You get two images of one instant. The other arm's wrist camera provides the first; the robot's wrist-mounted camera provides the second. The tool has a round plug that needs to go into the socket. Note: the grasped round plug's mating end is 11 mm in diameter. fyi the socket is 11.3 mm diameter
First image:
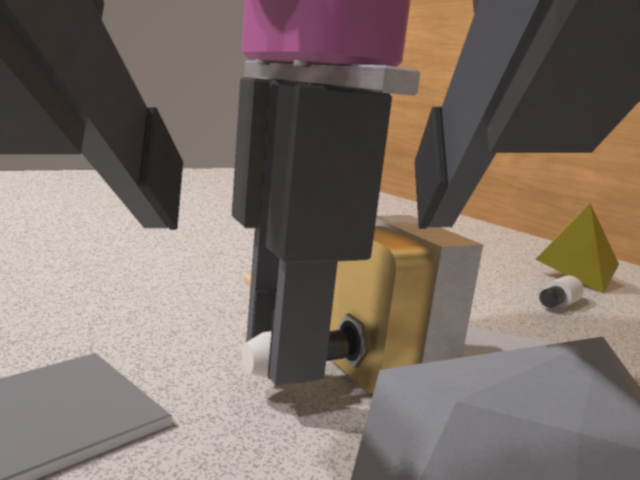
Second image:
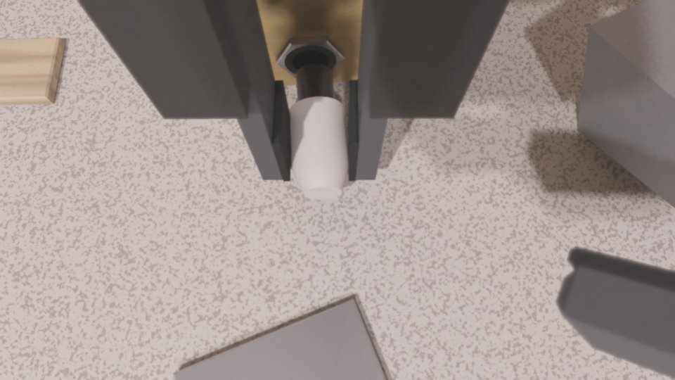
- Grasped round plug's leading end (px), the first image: [344, 343]
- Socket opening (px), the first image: [349, 340]
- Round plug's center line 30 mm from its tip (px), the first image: [272, 354]
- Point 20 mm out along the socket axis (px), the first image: [303, 347]
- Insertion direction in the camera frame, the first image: [0.87, -0.04, 0.49]
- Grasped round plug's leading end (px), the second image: [313, 70]
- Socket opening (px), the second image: [310, 61]
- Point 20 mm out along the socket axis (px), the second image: [314, 120]
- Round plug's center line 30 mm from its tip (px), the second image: [320, 161]
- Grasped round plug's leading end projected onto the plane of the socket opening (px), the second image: [313, 62]
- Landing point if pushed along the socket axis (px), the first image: [350, 342]
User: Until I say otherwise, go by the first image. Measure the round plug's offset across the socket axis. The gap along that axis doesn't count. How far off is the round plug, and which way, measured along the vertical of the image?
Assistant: 0.8 mm toward the bottom
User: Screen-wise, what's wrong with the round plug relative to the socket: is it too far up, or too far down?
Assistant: It's too far down on the screen.
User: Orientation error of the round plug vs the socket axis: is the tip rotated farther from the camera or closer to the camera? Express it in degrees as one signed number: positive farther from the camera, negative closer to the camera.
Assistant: 0
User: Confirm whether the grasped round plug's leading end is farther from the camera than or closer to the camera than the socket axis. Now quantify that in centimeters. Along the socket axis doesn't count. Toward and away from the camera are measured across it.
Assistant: Closer, 0.05 cm
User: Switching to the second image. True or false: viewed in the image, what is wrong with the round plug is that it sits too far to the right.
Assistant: True
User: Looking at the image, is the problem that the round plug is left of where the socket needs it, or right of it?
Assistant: It's right of it.
